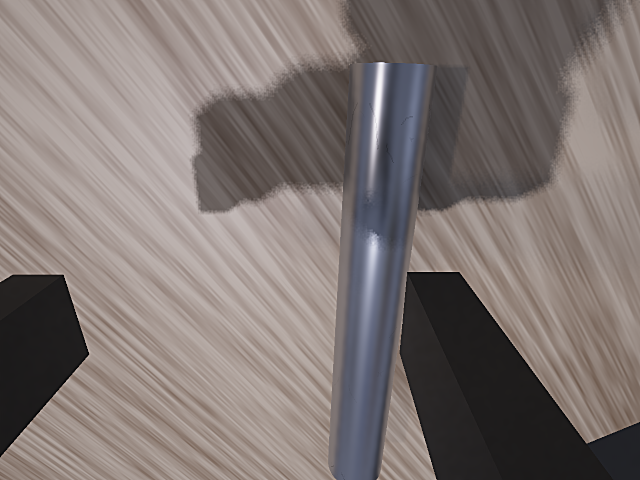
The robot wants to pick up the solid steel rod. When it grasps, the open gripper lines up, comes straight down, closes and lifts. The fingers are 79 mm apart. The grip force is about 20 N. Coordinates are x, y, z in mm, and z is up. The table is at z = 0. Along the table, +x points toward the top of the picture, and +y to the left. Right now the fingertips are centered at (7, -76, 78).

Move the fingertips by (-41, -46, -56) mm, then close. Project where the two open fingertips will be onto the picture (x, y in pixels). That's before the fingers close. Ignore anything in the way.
(289, 321) and (474, 320)

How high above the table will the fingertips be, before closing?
22 mm

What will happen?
It slips out of the fingers as they lift.

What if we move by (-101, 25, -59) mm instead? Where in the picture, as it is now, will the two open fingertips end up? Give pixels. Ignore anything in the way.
(152, 416) and (310, 416)

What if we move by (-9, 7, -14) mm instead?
(91, 314) and (366, 312)
